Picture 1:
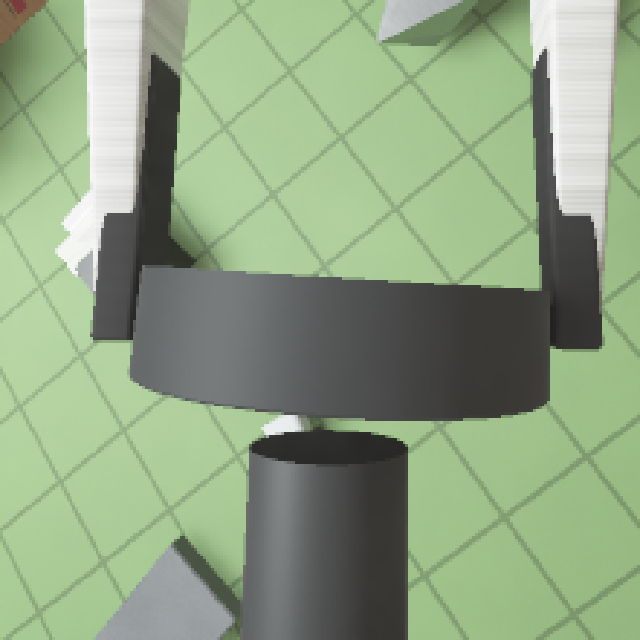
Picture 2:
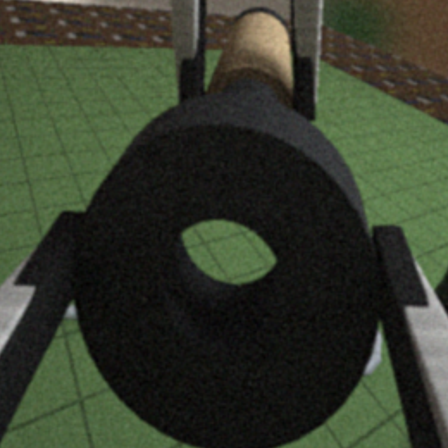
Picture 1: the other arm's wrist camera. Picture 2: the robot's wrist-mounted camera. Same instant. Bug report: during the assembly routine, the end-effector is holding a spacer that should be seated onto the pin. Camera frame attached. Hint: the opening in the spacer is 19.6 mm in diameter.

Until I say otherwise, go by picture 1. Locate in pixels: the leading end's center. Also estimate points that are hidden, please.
[340, 381]

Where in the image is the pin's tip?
[329, 445]

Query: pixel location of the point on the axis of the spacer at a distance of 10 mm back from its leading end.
[345, 298]

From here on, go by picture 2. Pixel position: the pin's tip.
[238, 172]

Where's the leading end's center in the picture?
[232, 228]

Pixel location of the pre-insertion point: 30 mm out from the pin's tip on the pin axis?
[217, 307]

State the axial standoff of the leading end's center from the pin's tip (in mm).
6.1 mm

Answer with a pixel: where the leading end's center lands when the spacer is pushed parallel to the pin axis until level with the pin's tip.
[235, 206]

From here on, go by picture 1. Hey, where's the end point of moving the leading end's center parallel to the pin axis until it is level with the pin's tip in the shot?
[339, 434]

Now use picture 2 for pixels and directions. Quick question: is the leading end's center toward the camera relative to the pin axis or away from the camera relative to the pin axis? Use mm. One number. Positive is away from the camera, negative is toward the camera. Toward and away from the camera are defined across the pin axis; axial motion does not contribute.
6.5

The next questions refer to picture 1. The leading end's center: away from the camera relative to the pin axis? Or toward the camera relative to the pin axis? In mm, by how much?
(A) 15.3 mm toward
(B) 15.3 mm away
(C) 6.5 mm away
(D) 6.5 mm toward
C

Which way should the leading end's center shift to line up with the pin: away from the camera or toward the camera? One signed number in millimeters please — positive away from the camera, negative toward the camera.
-6.5
